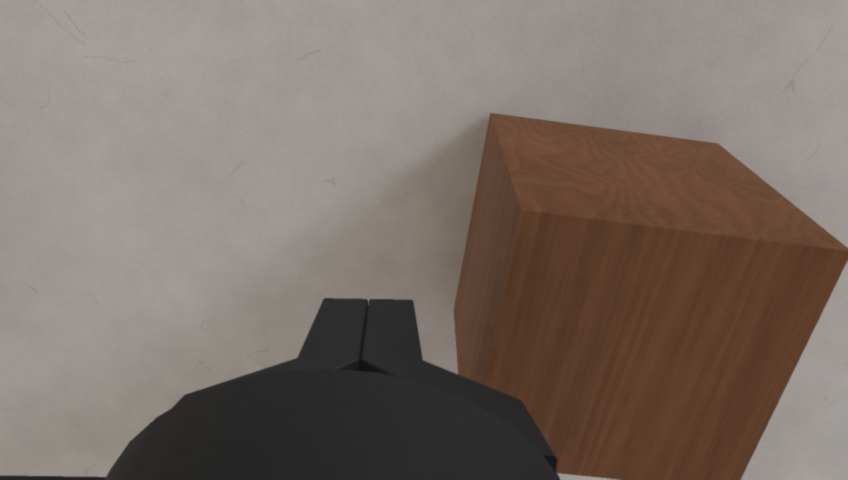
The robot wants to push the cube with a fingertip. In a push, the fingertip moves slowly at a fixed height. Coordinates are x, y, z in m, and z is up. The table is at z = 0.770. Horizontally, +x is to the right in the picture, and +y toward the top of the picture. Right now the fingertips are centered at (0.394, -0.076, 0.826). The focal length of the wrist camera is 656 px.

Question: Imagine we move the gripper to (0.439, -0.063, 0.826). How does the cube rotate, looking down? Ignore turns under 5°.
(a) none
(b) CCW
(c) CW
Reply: c

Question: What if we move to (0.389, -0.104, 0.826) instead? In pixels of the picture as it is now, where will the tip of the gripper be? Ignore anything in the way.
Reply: (349, 433)
